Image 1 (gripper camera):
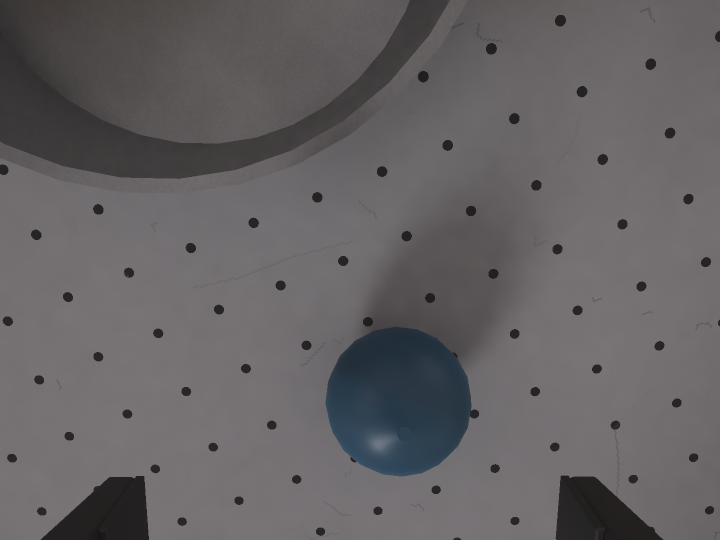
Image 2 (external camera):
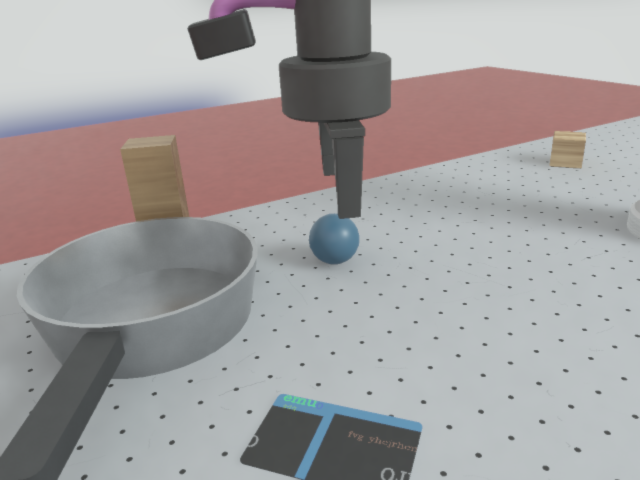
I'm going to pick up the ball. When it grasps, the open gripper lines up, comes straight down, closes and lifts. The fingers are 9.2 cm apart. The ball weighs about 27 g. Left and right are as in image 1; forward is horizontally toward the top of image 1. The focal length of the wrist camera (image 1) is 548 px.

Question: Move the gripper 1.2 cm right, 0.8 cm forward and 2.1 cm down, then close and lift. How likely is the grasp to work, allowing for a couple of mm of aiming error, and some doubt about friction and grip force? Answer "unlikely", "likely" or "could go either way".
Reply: unlikely

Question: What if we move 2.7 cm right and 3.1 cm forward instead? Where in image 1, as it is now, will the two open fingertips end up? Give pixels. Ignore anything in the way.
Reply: [264, 377] and [692, 377]

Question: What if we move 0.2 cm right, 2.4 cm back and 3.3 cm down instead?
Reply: [201, 513] and [517, 512]

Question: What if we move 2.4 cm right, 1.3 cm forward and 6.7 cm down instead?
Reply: [289, 352] and [559, 352]

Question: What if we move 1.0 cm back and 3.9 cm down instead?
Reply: [197, 459] and [506, 458]
